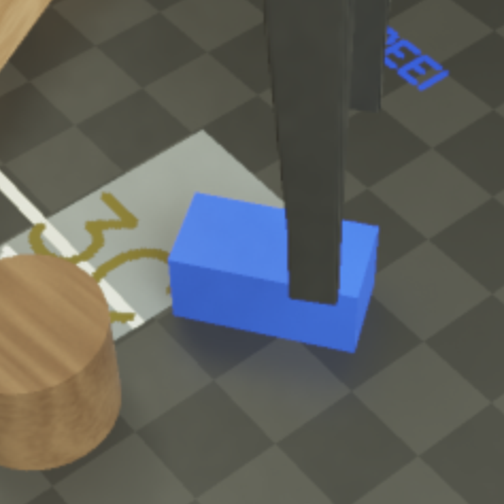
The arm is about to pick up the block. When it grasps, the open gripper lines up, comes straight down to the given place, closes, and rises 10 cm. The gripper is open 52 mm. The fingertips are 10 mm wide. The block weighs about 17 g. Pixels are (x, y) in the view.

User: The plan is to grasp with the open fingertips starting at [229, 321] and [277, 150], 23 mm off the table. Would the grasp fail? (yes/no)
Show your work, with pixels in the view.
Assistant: Way in: clear.
Between the pads: nothing. They close 3 mm short of it.
Answer: yes
